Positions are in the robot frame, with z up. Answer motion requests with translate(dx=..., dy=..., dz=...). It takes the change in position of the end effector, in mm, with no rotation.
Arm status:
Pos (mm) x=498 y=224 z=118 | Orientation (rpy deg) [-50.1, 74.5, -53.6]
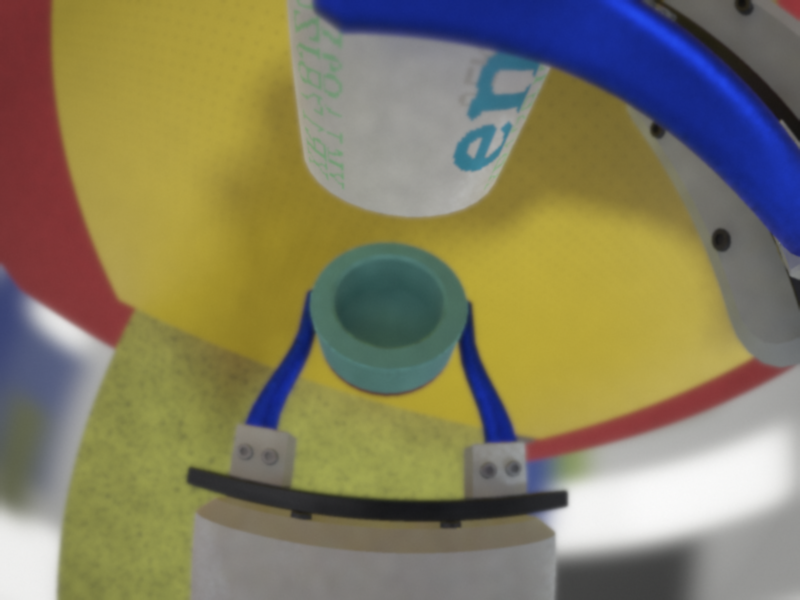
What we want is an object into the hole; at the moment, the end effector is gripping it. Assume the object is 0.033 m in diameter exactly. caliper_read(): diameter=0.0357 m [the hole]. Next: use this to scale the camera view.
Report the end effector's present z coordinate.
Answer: 118

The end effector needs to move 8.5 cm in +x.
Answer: translate(dx=85, dy=0, dz=0)

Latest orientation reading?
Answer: [-50.1, 74.5, -53.6]
